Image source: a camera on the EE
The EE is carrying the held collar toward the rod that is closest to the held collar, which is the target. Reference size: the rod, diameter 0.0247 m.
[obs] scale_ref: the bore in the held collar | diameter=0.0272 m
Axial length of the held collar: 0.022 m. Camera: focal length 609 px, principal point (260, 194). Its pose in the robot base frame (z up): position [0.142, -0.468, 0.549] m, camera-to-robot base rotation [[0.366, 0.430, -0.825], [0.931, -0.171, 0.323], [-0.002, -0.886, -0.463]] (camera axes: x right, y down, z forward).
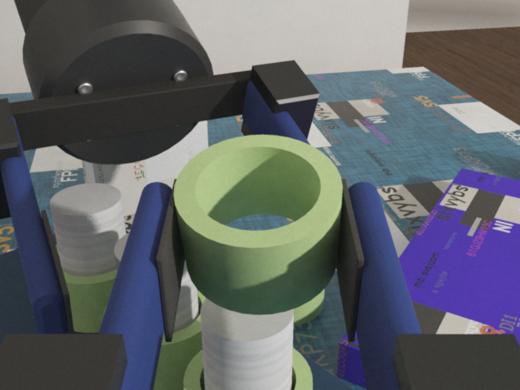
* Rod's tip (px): (247, 309)
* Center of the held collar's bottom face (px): (261, 253)
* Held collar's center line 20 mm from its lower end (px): (258, 192)
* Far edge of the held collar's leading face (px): (259, 202)
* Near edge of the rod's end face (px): (246, 341)
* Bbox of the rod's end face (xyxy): [200, 282, 293, 341]
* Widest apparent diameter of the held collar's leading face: 151 px
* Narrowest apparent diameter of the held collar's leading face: 113 px
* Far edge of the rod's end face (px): (247, 282)
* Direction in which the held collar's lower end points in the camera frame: [0.04, 0.74, 0.68]
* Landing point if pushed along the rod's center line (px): (261, 322)
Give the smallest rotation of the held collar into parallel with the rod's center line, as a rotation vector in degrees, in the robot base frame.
[-8, -13, 0]
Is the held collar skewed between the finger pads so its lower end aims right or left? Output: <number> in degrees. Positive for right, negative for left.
2
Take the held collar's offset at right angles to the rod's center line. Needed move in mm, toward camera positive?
-5.2 mm
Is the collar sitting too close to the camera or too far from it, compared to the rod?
Too close
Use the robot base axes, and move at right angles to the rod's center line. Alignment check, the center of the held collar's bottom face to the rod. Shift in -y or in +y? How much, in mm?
-y, 1.8 mm
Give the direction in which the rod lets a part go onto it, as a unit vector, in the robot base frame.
[0.00, 0.00, -1.00]
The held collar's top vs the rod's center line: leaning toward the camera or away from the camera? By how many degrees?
Toward, 15°
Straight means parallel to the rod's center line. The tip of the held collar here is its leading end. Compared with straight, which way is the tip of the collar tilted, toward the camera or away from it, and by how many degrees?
Away from the camera, 15°
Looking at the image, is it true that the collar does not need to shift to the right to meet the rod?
Yes
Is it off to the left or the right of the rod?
right
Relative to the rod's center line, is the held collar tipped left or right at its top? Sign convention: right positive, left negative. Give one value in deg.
-2
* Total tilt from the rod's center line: 15°
